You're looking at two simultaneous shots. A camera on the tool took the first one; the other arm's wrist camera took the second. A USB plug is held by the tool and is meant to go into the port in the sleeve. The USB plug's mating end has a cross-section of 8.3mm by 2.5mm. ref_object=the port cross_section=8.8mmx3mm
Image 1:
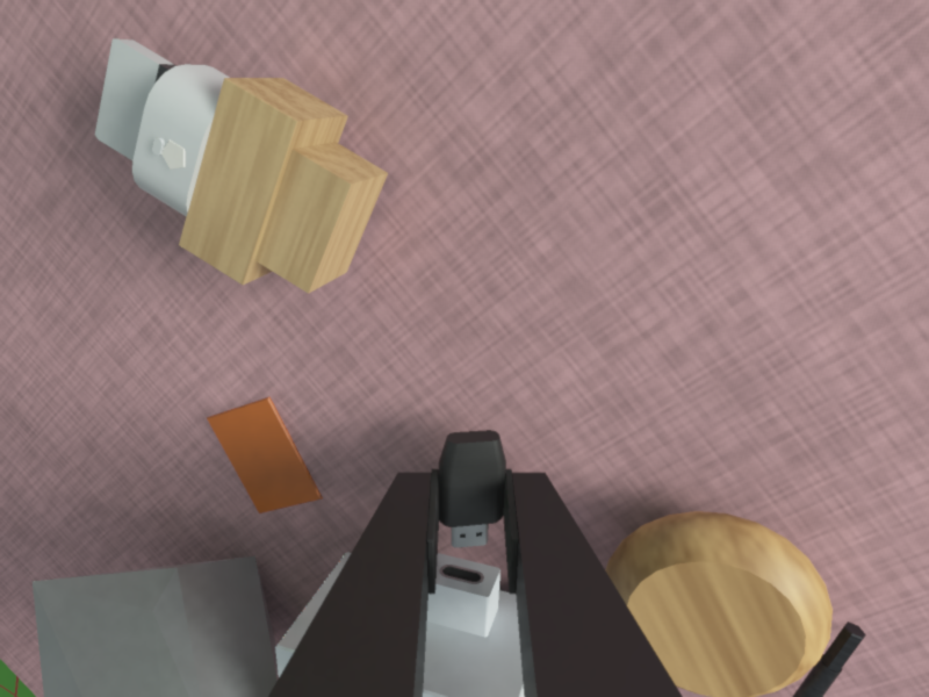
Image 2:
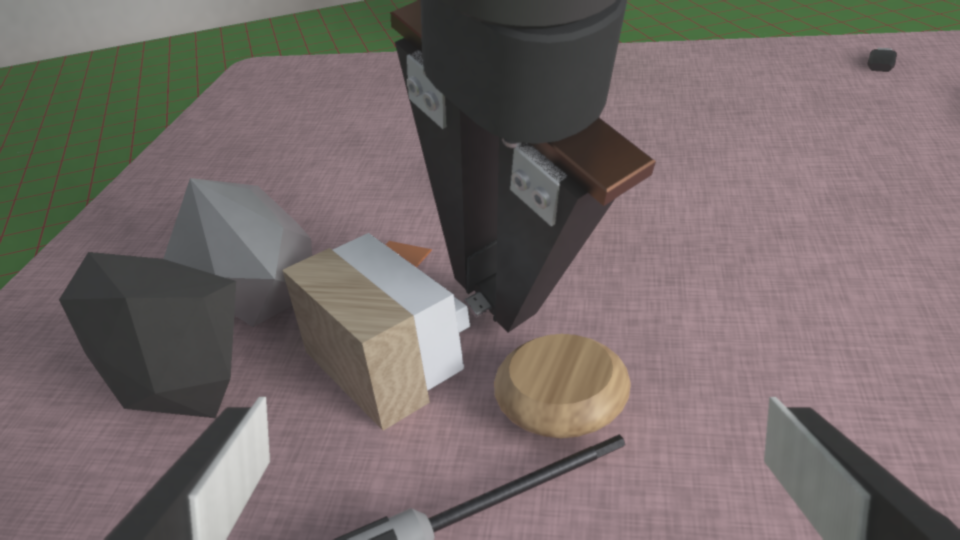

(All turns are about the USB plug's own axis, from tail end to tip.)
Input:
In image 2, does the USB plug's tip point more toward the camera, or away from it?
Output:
toward
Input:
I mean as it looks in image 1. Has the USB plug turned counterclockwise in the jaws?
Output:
yes
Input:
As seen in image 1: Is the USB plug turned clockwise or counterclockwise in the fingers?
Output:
counterclockwise
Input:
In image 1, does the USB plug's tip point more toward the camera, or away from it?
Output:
away
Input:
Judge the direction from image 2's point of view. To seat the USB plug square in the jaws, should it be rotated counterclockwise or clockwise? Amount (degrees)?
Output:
counterclockwise, 10°
